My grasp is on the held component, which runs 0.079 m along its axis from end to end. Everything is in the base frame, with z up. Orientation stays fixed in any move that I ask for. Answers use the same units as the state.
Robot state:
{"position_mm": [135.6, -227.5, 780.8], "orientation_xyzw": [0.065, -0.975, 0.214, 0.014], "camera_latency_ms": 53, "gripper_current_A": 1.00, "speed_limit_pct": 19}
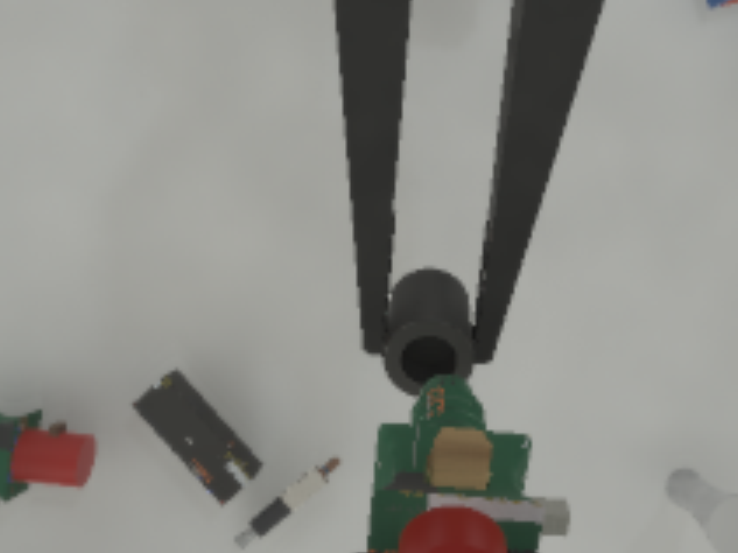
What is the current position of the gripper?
[135.6, -227.5, 780.8]
